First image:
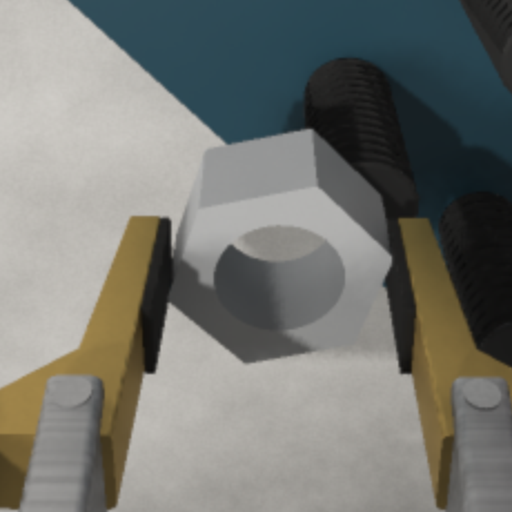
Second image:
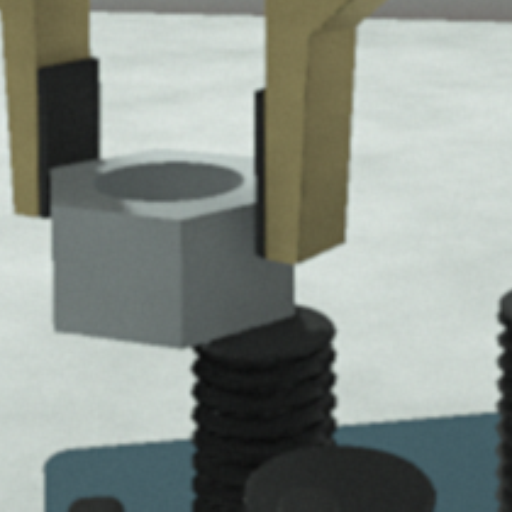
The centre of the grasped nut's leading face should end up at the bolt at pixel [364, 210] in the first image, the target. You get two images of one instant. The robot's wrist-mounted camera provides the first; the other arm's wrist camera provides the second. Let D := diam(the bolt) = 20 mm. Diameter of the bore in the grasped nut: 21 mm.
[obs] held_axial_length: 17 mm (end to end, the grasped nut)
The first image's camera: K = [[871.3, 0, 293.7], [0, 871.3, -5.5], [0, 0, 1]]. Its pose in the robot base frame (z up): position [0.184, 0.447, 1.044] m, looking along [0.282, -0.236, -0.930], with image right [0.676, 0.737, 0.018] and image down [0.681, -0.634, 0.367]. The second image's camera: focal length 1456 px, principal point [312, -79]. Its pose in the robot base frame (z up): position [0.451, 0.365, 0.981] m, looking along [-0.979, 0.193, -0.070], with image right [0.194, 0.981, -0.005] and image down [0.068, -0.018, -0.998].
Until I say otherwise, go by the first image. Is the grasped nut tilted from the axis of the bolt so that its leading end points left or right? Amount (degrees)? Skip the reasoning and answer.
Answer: left, 1°
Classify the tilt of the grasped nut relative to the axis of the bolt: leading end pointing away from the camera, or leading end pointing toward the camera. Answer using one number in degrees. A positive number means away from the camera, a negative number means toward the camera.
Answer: -1
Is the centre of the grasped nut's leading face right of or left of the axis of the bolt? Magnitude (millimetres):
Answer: left, 15.4 mm
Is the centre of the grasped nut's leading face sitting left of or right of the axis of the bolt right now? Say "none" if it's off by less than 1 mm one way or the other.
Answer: left
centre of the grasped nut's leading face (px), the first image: [278, 213]
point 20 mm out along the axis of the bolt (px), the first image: [376, 286]
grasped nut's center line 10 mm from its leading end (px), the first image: [278, 250]
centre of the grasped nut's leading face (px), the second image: [170, 300]
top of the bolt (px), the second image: [263, 323]
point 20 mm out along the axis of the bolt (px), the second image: [262, 176]
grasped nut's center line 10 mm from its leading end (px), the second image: [169, 230]
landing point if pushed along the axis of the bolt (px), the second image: [170, 304]
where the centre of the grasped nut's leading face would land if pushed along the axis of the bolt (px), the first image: [278, 211]
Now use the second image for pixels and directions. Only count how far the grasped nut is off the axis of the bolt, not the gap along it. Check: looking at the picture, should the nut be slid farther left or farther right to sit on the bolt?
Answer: Farther right
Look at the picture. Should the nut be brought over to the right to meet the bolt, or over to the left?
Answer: right
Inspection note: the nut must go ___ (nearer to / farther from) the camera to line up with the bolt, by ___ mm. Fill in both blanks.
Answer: Nearer to, 8.9 mm
